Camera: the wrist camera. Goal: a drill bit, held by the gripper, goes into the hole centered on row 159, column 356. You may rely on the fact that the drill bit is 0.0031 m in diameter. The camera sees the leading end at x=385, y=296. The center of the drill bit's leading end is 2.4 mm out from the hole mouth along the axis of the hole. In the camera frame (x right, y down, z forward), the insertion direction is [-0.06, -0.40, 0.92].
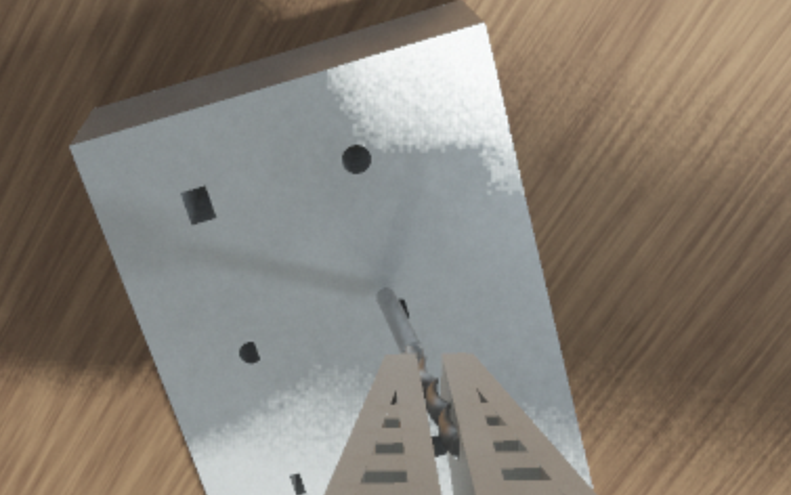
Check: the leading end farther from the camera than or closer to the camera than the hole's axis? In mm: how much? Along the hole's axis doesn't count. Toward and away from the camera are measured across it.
22.1 mm farther
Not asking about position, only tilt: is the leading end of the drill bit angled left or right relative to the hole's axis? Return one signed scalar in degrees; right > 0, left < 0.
-5
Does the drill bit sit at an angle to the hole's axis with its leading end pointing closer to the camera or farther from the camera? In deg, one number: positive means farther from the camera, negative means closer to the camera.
3
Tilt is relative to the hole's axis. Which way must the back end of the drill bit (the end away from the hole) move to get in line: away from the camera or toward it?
Away from the camera
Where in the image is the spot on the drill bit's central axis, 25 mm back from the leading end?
x=413, y=354
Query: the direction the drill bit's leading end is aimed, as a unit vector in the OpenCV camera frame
[-0.13, -0.34, 0.93]
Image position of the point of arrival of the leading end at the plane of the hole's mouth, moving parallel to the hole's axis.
x=384, y=290
